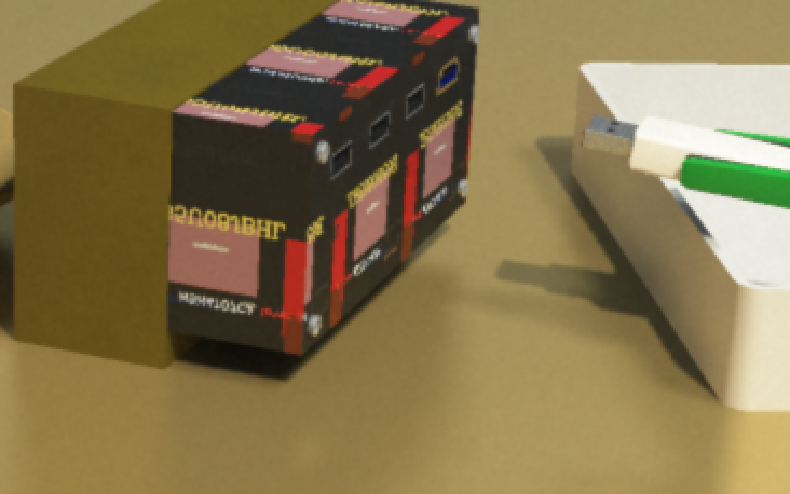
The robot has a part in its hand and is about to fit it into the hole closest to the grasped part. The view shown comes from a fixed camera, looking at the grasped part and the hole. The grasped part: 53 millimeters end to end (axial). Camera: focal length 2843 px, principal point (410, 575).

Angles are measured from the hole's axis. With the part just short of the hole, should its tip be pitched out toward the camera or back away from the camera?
Back away from the camera

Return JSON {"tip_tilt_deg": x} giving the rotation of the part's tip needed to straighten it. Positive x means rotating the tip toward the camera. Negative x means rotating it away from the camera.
{"tip_tilt_deg": -6}

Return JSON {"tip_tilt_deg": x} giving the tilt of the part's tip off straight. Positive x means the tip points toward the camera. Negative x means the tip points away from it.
{"tip_tilt_deg": 6}

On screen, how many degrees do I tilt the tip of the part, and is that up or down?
4°, down

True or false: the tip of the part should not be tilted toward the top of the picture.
True

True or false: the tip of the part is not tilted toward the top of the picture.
False
